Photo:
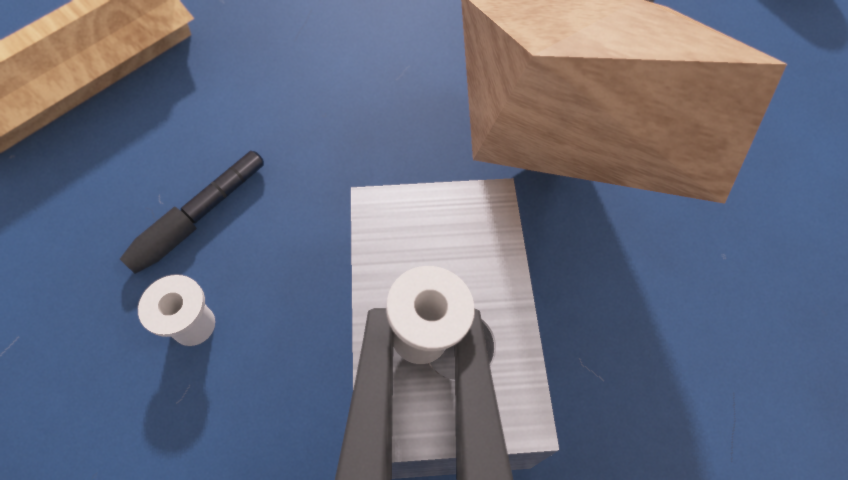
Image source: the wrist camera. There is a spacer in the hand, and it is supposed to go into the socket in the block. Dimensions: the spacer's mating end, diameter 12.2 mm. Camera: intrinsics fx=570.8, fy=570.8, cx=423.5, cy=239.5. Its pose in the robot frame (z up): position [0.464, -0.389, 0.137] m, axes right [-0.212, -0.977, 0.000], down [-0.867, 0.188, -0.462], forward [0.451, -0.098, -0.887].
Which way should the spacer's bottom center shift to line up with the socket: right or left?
Right
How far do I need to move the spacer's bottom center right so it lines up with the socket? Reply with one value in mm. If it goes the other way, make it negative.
9
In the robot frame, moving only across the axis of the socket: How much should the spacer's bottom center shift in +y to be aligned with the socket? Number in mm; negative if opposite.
-8
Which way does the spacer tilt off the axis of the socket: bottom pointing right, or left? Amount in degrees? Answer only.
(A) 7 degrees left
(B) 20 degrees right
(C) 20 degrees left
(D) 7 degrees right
A
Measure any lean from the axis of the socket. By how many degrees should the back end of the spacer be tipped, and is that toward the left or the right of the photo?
7°, toward the left.
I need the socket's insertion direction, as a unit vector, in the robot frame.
[0.00, 0.00, -1.00]
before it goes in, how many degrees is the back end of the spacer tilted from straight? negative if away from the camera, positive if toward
-3°
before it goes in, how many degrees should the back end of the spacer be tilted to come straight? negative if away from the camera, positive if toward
+3°
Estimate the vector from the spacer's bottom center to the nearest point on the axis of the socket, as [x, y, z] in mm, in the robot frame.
[-2.5, -8.4, 0.0]
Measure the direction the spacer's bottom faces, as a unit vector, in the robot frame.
[0.00, 0.14, -0.99]
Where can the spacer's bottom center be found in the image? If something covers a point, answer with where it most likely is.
[419, 336]
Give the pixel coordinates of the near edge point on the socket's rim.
[457, 379]
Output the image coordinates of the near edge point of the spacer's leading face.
[417, 363]
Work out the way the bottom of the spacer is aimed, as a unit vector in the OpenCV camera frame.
[-0.13, 0.49, 0.86]
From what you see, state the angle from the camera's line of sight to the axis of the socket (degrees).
17 degrees
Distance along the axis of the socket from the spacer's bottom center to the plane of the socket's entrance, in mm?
5 mm
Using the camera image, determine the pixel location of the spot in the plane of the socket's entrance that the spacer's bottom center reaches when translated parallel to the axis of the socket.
[419, 342]
